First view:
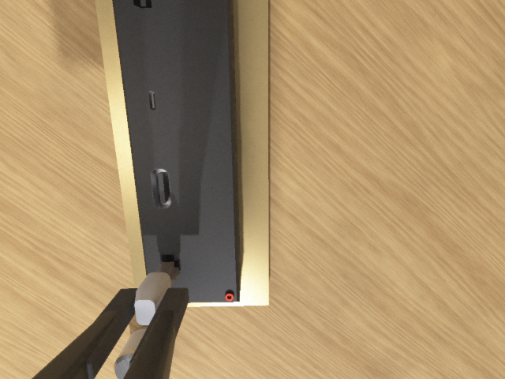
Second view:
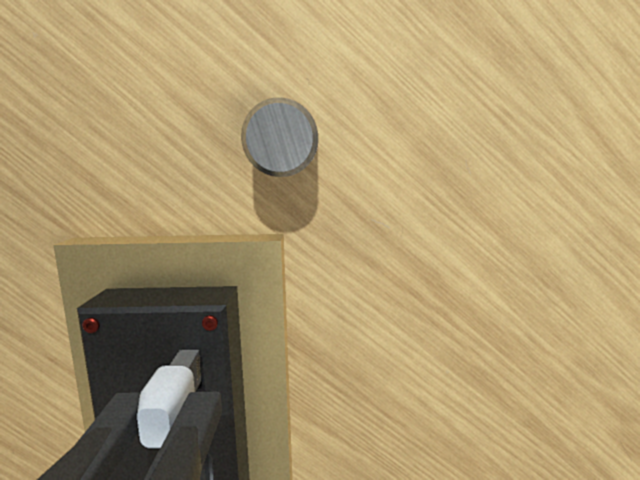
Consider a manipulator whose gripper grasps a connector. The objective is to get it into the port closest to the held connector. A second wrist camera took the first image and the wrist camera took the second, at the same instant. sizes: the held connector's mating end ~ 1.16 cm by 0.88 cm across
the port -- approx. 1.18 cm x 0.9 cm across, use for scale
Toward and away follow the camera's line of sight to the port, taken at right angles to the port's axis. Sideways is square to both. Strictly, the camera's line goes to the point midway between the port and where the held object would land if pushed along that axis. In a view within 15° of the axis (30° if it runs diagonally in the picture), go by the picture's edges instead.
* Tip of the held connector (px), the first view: (169, 271)
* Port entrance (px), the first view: (168, 264)
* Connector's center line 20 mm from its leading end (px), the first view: (156, 294)
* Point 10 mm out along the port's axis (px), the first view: (162, 274)
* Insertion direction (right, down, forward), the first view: [-0.01, -0.23, 0.97]
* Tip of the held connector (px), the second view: (190, 364)
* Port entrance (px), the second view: (191, 374)
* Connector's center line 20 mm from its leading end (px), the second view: (170, 399)
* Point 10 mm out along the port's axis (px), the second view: (182, 391)
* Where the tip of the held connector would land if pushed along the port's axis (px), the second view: (191, 364)
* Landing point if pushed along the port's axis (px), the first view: (169, 271)
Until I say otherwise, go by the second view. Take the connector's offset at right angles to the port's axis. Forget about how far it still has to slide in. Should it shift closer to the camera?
No
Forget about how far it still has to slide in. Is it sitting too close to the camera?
Yes
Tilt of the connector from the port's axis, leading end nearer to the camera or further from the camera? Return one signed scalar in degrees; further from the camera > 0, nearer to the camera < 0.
0
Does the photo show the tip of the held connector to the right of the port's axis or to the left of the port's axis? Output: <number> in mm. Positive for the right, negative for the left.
-2.0
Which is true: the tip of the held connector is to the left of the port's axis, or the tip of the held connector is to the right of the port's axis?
Left
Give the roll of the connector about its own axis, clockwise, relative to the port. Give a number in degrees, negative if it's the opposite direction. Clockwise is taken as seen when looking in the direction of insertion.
0
